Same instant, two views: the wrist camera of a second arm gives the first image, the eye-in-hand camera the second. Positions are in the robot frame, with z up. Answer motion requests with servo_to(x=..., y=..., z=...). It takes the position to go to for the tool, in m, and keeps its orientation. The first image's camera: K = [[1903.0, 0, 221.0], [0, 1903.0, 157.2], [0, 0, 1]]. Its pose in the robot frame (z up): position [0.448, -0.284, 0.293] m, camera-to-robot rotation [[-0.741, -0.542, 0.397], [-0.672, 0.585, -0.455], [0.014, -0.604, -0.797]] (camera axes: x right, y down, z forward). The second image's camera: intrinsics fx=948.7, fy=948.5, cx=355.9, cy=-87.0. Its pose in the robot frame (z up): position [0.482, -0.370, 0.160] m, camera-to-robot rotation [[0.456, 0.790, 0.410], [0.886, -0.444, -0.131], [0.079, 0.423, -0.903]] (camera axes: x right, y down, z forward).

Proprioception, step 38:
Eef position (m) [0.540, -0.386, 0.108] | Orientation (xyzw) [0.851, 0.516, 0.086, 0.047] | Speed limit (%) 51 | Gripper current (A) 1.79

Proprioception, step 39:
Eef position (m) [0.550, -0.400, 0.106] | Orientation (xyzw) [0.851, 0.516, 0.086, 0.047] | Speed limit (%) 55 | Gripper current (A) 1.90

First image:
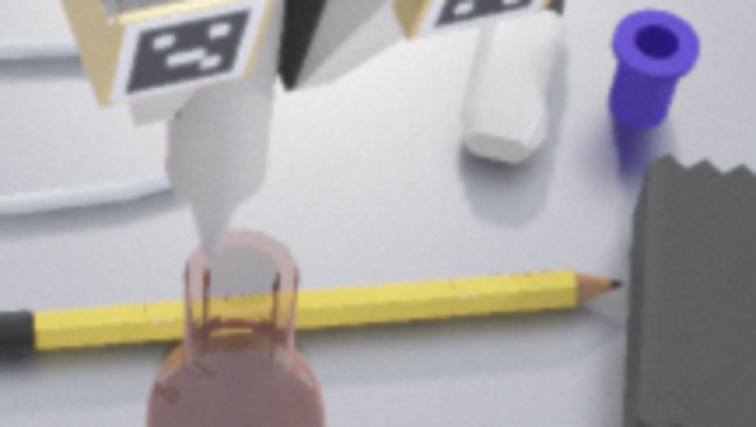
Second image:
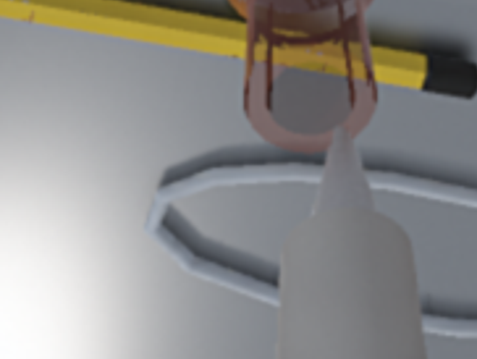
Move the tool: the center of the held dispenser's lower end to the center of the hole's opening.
servo_to(x=0.545, y=-0.402, z=0.104)
